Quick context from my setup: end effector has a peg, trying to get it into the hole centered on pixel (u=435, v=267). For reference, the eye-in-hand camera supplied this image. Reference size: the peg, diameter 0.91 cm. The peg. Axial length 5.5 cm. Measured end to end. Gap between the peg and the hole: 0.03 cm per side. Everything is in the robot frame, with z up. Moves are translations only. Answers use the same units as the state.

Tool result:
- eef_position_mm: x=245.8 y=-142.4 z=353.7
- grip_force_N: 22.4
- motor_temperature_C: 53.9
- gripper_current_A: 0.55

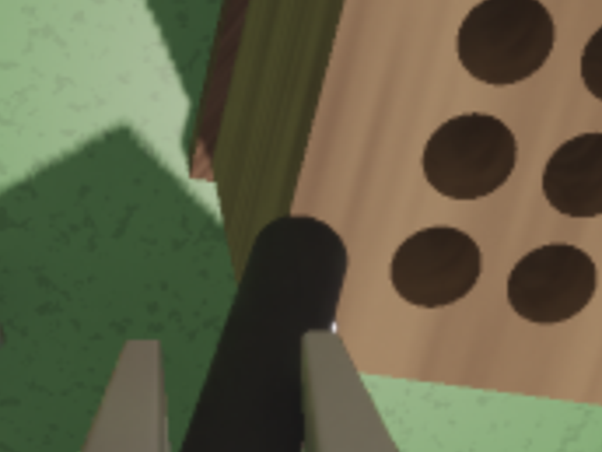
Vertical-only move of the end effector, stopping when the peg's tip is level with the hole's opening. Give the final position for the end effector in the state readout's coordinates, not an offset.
x=245.8 y=-142.4 z=339.1
